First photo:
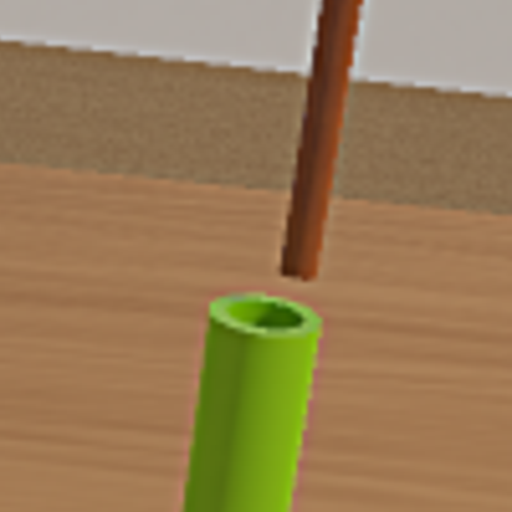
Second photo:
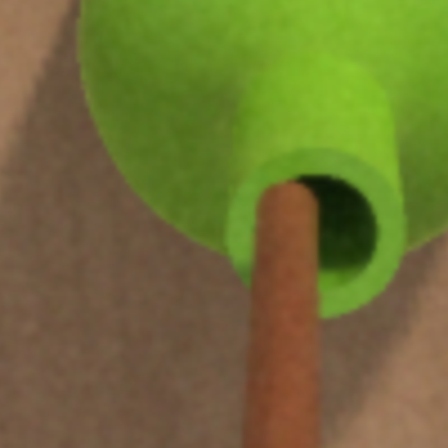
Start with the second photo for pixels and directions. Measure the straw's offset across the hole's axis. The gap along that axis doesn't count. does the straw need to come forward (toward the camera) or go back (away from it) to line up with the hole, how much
back, 3.8 mm
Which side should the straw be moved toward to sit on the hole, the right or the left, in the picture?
right
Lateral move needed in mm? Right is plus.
2.4 mm
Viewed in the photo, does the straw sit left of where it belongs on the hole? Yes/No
Yes
